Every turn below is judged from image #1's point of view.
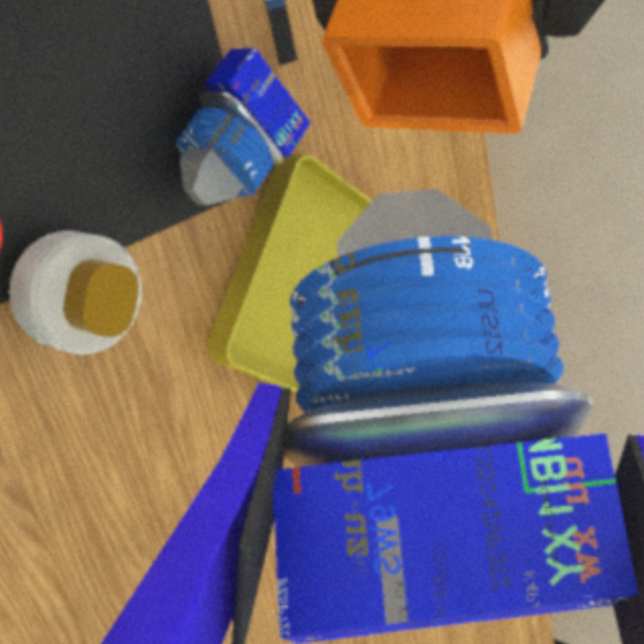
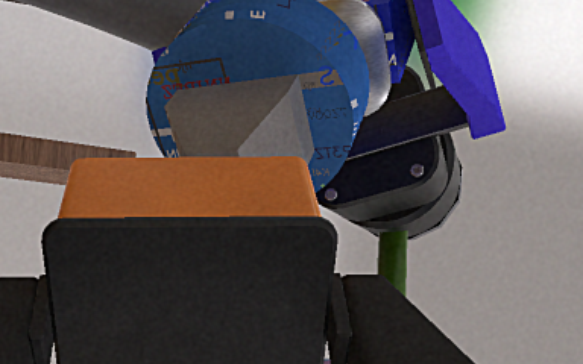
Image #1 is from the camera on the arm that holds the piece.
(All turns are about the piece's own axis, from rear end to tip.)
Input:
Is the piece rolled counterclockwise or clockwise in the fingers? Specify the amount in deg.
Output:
counterclockwise, 7.0°
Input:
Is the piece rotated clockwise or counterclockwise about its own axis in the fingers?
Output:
counterclockwise
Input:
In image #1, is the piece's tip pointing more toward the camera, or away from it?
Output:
away
